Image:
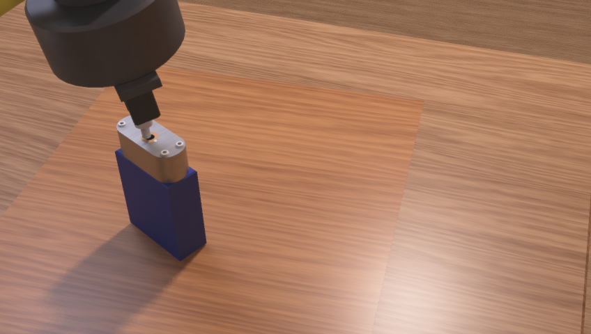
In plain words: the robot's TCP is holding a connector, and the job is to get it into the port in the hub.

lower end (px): [146, 137]
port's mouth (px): [149, 137]
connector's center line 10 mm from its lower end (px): [144, 124]
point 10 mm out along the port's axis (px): [147, 124]
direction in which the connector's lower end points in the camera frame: [0.03, 0.74, 0.67]
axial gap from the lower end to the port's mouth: 0.2 cm
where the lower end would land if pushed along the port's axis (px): [147, 139]
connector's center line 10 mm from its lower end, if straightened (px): [144, 124]
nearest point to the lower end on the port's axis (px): [149, 134]
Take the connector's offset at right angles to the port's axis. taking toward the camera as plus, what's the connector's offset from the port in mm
+2 mm
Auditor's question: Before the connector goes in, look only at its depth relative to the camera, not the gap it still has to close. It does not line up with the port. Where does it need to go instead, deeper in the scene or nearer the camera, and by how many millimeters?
Deeper in the scene, 2 mm
